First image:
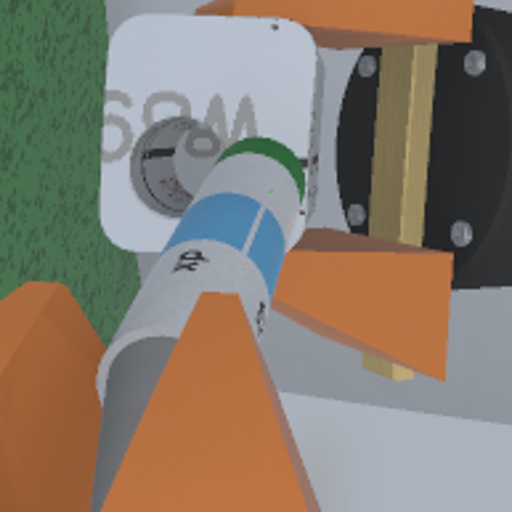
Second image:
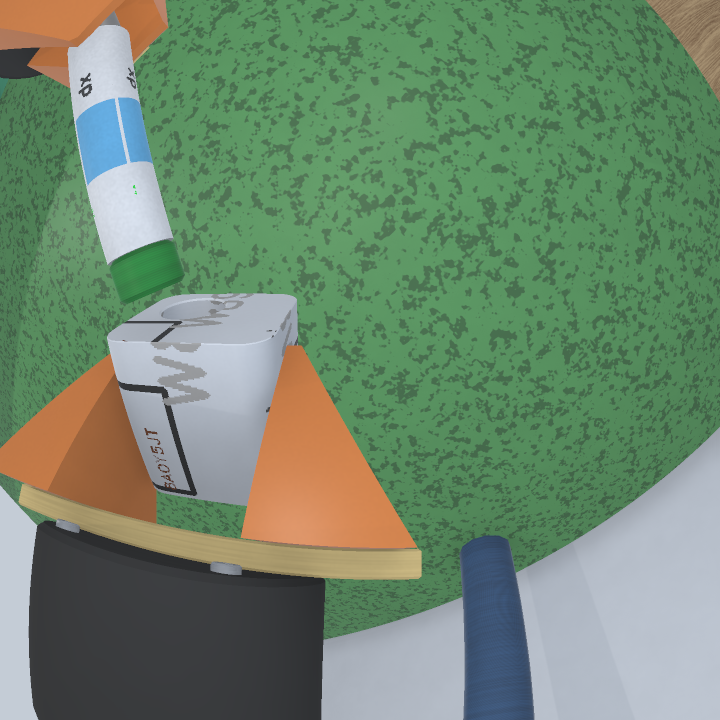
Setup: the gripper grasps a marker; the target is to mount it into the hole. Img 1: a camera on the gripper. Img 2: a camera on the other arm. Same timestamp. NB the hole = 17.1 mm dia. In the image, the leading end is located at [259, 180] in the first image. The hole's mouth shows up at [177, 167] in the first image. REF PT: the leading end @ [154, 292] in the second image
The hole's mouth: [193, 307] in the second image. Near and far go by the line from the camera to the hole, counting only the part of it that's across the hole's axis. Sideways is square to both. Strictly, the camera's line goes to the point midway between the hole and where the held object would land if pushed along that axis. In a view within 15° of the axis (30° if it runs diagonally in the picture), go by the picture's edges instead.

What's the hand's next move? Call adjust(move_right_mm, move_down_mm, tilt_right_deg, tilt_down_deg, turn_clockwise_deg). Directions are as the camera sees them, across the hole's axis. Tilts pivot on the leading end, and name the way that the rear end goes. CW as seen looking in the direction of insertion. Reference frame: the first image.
adjust(-15.1, -2.6, 4, -16, 0)
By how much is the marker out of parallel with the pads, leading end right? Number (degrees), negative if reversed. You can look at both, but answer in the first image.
-8
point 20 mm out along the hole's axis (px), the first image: [152, 172]
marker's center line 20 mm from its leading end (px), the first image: [238, 227]
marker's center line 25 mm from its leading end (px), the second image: [121, 183]
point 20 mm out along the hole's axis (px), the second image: [186, 228]
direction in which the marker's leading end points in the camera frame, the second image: [0.25, 0.89, 0.37]
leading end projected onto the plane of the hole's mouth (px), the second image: [159, 329]
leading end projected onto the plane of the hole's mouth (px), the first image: [264, 178]
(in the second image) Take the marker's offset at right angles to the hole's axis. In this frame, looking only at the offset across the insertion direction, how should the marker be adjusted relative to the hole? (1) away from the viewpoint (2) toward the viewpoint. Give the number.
1
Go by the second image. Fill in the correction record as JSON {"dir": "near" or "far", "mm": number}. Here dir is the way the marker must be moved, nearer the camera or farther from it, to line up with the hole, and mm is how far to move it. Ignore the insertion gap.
{"dir": "far", "mm": 12.6}
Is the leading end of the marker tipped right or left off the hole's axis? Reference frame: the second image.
right
